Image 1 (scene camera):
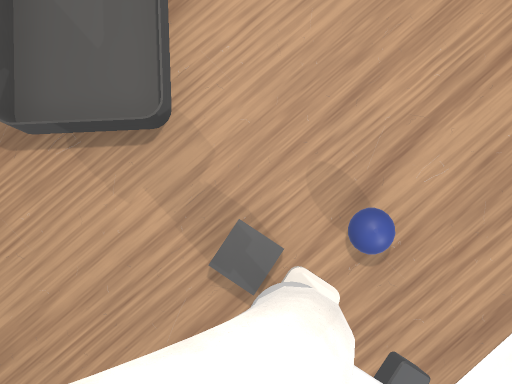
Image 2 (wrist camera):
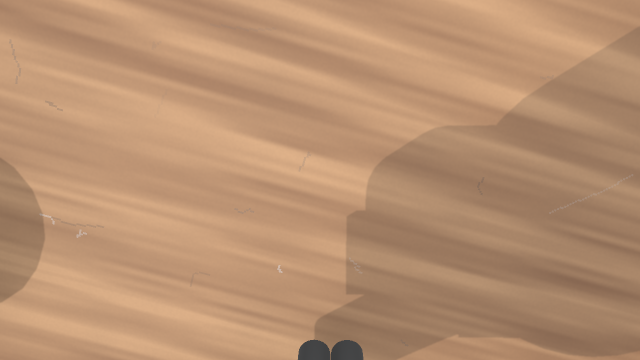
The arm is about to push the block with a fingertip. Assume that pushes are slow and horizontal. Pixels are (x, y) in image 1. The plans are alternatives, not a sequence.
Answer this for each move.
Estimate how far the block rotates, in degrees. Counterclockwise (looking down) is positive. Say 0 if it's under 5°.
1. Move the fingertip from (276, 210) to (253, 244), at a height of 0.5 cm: 0
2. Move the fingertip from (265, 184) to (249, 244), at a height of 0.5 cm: 0
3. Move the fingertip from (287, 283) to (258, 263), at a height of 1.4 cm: 0
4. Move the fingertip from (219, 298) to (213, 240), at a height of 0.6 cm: -37
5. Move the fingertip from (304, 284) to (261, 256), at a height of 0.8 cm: 8
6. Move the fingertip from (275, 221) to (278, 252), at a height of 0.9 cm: -24
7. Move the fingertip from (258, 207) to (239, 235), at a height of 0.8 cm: 18
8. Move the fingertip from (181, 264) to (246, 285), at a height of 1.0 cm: 9
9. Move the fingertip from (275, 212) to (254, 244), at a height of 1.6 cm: 0
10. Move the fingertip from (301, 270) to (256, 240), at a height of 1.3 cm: 35
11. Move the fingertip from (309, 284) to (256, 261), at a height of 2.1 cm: 0
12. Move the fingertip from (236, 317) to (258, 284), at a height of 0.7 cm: 19
